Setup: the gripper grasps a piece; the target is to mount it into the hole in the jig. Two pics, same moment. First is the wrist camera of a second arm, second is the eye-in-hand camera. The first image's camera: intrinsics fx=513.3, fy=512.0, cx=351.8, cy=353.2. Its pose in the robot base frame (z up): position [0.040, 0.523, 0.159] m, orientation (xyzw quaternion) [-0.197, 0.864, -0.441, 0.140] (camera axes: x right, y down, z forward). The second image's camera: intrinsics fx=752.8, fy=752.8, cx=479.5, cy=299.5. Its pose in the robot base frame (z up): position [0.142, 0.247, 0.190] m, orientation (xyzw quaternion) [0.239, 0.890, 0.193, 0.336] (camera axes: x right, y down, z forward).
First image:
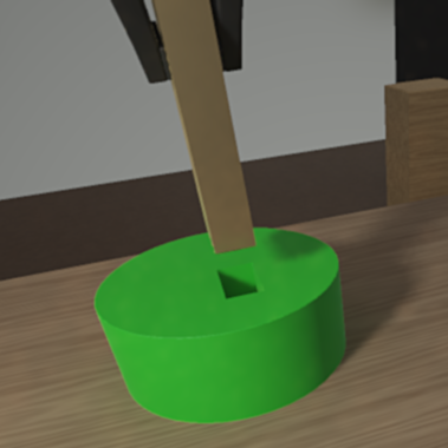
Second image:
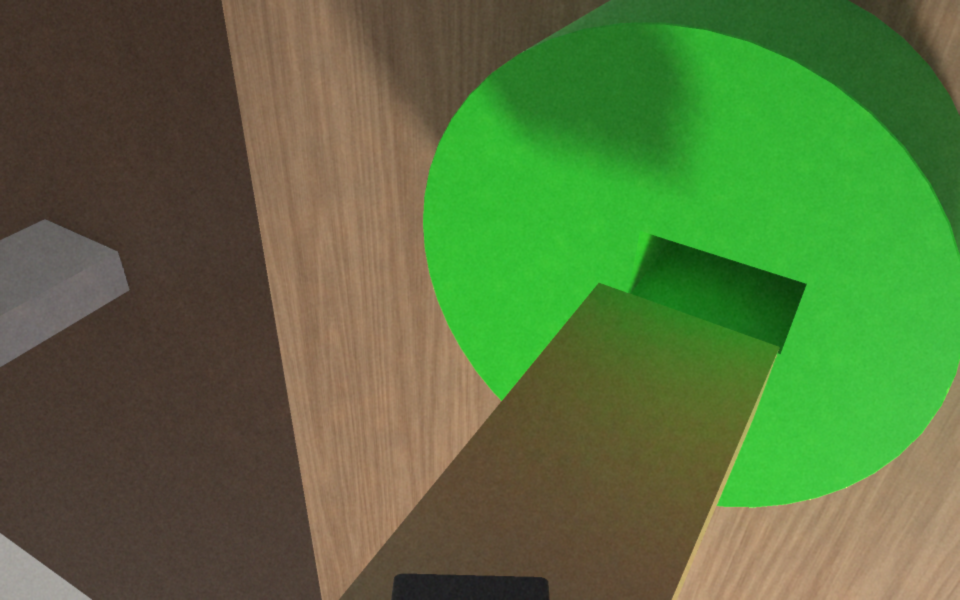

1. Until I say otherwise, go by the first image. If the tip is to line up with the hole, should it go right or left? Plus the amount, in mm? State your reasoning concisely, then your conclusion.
Tip at [230, 238], hole at [239, 279]
Gap along the axis ≈ 26.3 mm
Pushed straight in, it lands at [239, 279]
Its miss has a component of 0.1 px right
Scale that way ≈ 1.7 px/mm
Offset = 0.1 / 1.7 = 0.1 mm
Answer: left, 0.1 mm
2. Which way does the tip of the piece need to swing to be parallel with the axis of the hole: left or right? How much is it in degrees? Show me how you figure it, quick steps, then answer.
Tip at [230, 238]
50 mm back along its center line: [210, 145]
If it were straight, that would be at [210, 146]
The difference has a component of 0.5 px left
At about 1.99 px/mm, that's 0.5 / 1.99 = 0.3 mm
Its tail end leans asin(0.3 / 50) = 0° that way
Answer: 0°
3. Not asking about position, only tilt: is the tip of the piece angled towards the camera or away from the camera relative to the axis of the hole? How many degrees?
0°
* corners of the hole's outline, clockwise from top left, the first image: [216, 269], [251, 262], [264, 290], [225, 299]
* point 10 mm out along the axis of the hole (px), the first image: [236, 264]
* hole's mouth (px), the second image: [709, 292]
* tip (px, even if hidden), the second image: [676, 348]
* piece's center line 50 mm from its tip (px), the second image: [587, 496]
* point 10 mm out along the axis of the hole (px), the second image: [698, 312]
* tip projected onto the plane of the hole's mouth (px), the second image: [709, 291]
